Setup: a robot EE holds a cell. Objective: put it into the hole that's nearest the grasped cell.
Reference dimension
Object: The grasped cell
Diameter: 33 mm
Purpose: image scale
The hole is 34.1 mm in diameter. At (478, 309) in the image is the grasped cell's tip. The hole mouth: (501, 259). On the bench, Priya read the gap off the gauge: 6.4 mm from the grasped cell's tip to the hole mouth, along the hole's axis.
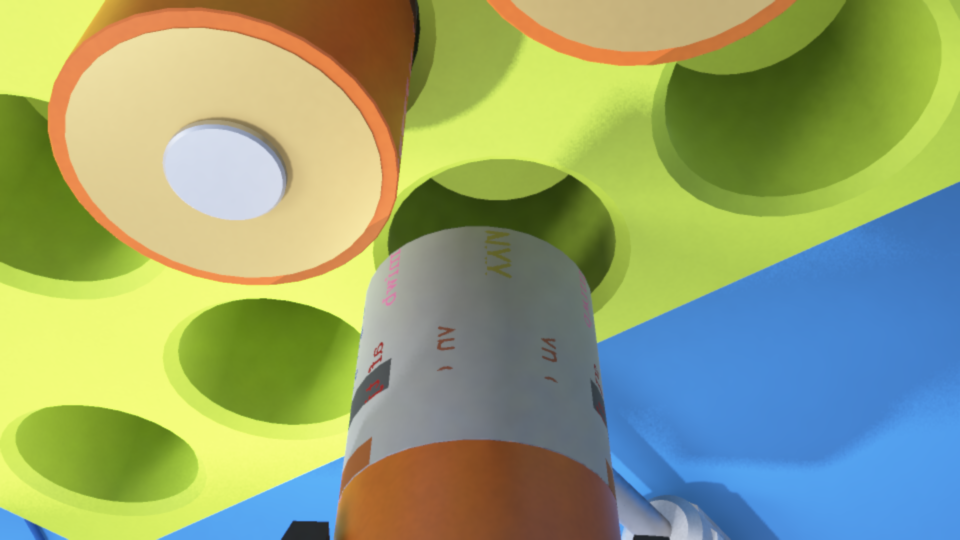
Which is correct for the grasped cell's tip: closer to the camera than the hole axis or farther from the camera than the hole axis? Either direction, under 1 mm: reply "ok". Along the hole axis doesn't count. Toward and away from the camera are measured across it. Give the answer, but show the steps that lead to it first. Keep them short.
Tip at (478, 309), hole at (501, 259)
Gap along the axis ≈ 6.4 mm
Pushed straight in, it lands at (478, 278)
Its miss has a component of 18.8 px farther from the camera
Scale that way ≈ 4.78 px/mm
Offset = 18.8 / 4.78 = 3.9 mm
Answer: farther

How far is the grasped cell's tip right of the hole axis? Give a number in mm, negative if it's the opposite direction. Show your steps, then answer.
Tip at (478, 309), hole at (501, 259)
Gap along the axis ≈ 6.4 mm
Pushed straight in, it lands at (478, 278)
Its miss has a component of 23.0 px left
Scale that way ≈ 6.67 px/mm
Offset = 23.0 / 6.67 = 3.4 mm
Answer: -3.4

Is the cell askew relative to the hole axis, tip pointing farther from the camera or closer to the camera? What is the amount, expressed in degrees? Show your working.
Tip at (478, 309)
30 mm back along its center line: (477, 489)
If it were straight, that would be at (477, 489)
The difference has a component of 0.0 px closer to the camera
At about 4.44 px/mm, that's 0.0 / 4.44 = 0.0 mm
Its rear end leans asin(0.0 / 30) = 0° that way
Answer: 0°
